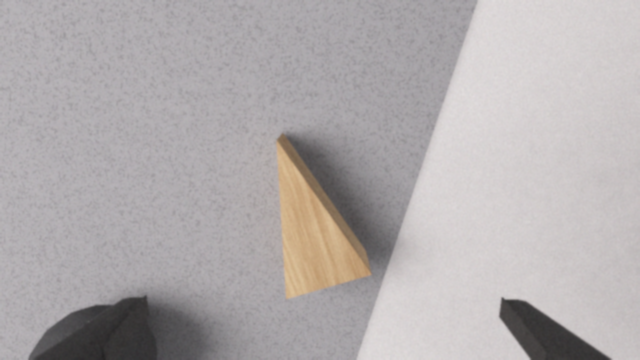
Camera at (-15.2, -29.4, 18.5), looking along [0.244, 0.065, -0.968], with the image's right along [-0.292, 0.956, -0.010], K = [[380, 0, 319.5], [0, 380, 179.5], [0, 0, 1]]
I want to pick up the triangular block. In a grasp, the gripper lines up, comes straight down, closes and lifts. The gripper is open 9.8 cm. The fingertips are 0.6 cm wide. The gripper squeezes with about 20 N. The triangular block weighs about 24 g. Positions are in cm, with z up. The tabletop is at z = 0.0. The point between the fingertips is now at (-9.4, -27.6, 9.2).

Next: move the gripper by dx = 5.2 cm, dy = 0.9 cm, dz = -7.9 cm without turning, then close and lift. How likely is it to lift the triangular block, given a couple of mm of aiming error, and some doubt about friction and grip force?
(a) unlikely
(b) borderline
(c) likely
a

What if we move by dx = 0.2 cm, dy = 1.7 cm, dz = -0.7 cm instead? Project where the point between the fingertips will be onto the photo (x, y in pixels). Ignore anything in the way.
(375, 311)

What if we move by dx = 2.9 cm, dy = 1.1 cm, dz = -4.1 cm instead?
(327, 316)
